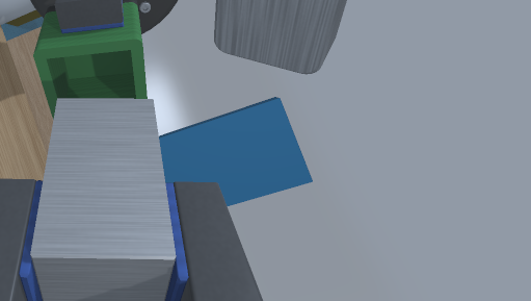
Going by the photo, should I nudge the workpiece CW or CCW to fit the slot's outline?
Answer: Nudge it 7.6° CCW.
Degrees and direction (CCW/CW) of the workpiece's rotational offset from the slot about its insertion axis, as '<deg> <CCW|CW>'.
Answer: 7.6 CW
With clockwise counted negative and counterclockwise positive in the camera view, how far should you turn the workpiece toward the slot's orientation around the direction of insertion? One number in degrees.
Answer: +7.6°
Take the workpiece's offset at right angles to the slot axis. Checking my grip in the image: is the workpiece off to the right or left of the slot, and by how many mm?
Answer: Right, 2.9 mm
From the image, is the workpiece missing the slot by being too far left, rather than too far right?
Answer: No
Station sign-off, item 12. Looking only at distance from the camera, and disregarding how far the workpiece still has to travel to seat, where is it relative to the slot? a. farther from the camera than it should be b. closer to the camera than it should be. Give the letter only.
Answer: b
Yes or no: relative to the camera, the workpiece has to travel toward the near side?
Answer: No
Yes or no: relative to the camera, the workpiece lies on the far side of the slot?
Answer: No
